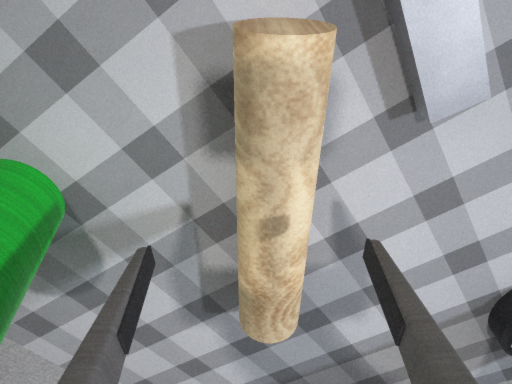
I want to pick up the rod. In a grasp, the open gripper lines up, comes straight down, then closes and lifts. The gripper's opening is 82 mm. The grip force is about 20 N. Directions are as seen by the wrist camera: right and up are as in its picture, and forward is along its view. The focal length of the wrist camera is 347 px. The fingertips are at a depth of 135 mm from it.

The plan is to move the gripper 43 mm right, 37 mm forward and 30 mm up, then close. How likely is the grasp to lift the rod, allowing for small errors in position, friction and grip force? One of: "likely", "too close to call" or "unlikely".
unlikely
